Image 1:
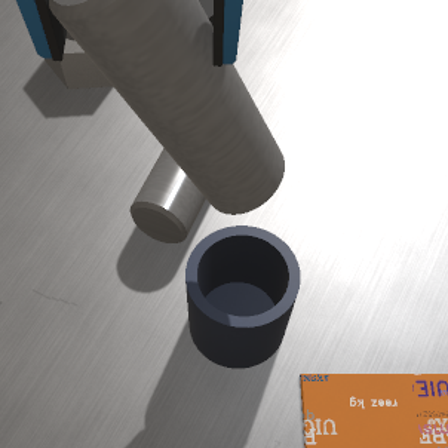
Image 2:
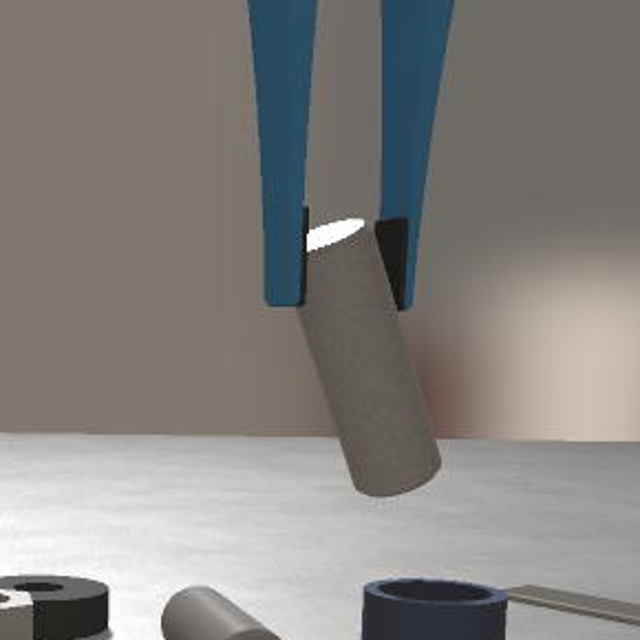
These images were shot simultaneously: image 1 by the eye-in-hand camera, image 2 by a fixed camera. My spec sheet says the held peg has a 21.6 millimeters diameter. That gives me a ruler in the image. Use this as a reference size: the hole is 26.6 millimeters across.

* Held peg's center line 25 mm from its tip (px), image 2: [369, 384]
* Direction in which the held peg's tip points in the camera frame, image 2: [0.35, 0.86, 0.38]
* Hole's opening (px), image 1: [243, 274]
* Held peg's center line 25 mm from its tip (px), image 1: [200, 112]

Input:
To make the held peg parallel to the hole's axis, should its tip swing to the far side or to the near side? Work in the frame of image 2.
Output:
Near side
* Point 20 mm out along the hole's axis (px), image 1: [247, 235]

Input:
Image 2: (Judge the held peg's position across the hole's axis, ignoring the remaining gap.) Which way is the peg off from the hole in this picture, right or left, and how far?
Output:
Left, 9.6 mm

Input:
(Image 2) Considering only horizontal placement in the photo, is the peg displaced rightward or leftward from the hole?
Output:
It's displaced leftward.
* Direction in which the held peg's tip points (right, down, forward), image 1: [0.43, 0.31, 0.85]

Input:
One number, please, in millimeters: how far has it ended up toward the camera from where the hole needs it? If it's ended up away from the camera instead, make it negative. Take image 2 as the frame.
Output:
-8.7 mm

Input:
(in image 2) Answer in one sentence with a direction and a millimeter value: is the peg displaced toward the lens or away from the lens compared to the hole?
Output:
It is displaced 8.7 mm away from the lens.

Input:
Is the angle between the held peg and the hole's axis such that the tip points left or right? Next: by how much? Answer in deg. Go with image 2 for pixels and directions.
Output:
18° right

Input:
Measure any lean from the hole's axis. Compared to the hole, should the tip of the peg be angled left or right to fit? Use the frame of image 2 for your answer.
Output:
Left.
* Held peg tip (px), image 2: [399, 478]
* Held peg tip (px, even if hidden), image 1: [246, 179]
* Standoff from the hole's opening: 25.5 mm
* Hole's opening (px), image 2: [434, 590]
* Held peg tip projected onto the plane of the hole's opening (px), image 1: [241, 235]
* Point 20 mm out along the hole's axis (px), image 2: [439, 506]
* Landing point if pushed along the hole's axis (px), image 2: [394, 582]

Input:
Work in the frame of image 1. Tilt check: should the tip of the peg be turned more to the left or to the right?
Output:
left

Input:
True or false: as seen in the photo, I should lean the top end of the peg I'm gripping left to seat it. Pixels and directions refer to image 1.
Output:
False
